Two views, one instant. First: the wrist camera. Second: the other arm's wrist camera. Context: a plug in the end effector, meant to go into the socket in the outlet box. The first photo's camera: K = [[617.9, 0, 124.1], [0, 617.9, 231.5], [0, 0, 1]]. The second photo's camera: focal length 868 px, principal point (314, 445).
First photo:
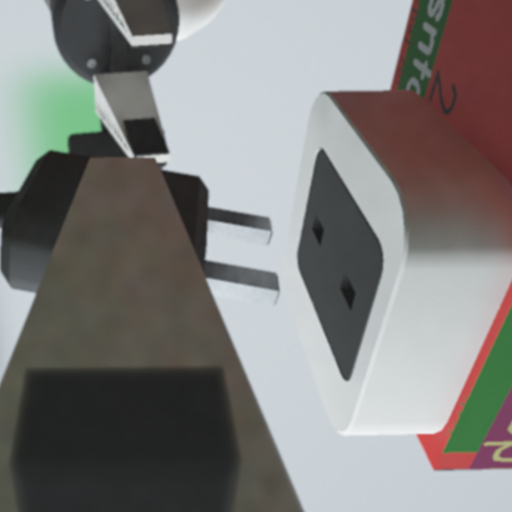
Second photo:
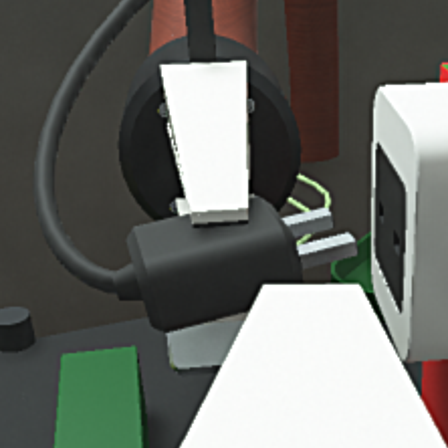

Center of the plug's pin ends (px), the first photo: (273, 258)
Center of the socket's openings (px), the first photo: (331, 258)
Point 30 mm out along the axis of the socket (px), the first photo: (195, 260)
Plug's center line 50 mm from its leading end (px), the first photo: (50, 218)
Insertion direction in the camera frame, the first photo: [1.00, -0.02, 0.01]
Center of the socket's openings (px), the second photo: (388, 226)
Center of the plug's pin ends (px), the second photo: (342, 229)
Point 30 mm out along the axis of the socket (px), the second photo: (279, 233)
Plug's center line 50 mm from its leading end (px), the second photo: (162, 275)
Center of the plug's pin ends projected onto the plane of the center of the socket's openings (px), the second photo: (388, 226)
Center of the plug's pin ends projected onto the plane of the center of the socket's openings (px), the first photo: (331, 257)
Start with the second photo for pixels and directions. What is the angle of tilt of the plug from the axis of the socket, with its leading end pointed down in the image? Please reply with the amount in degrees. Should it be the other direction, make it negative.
-10.1
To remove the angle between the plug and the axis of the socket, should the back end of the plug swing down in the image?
No
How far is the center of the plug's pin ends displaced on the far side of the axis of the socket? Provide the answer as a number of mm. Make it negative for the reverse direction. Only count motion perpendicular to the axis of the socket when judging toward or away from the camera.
-0.1
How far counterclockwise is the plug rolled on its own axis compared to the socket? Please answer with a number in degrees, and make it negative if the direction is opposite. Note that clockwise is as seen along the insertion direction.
1.5
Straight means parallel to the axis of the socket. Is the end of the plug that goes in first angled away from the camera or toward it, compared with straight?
away
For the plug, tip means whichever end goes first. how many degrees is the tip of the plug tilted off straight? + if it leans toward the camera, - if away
-5.8°
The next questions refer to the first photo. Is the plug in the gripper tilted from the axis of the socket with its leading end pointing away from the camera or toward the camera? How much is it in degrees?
Toward, 2.7°
